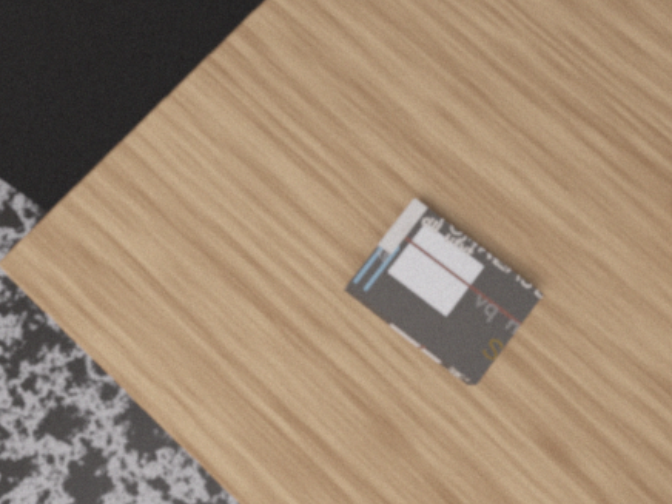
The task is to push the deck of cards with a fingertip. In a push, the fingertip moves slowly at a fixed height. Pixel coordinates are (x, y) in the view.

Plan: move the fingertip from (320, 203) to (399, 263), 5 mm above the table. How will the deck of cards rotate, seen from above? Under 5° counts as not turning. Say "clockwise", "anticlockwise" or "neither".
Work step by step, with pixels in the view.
In the view, it goes mostly right.
The center of mass is at (441, 292).
The push's line passes through the center of mass.
Pushing right, through the center of mass, slides it with almost no turn.
Answer: neither
